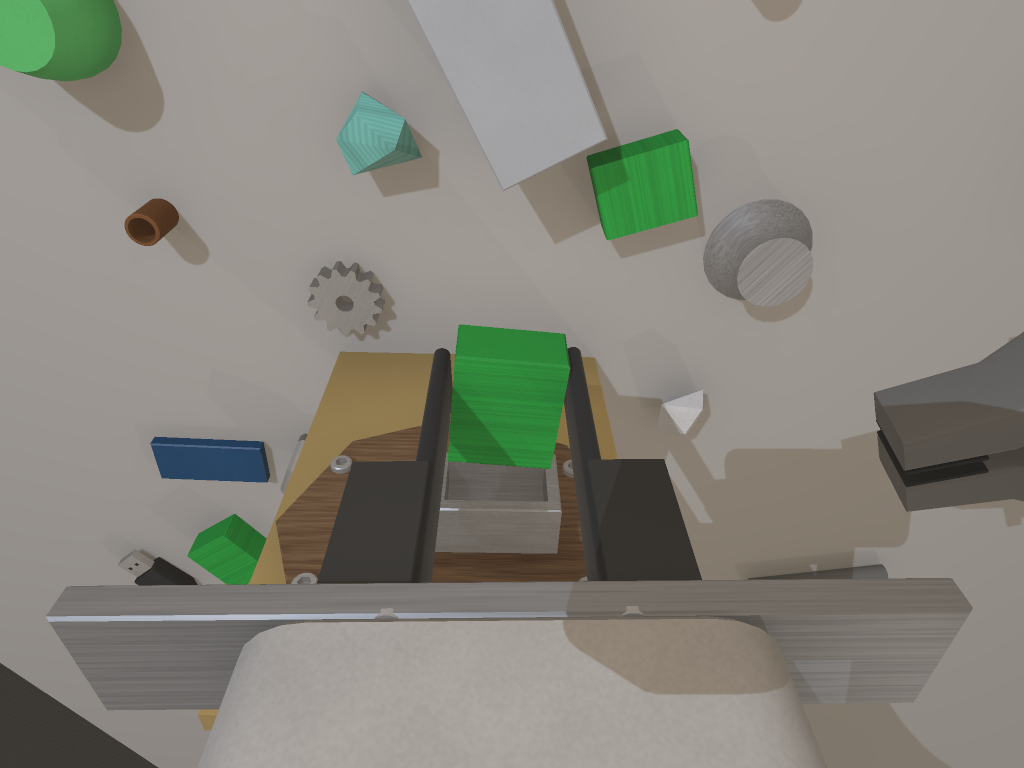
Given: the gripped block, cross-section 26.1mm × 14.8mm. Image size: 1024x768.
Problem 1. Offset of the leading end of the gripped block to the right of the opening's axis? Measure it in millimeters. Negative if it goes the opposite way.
0.5
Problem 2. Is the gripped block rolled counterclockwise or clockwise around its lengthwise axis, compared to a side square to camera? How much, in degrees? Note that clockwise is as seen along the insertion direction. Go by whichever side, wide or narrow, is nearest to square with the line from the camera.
4° counterclockwise
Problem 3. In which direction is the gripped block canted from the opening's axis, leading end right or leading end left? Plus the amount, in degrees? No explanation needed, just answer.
4° left
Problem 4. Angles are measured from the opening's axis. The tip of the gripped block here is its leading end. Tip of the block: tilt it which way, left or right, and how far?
4° to the right
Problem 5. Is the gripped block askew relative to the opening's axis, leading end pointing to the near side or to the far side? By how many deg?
1° to the far side
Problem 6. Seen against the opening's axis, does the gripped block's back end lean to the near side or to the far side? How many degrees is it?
1° to the near side
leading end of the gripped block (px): (499,447)
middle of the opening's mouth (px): (496,479)
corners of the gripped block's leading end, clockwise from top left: (453,426), (545,434), (548,468), (449,461)
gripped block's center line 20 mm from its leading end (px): (507,385)
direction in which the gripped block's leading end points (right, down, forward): [-0.11, 0.81, 0.58]
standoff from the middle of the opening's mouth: 11.6 mm
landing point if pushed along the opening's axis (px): (498,479)
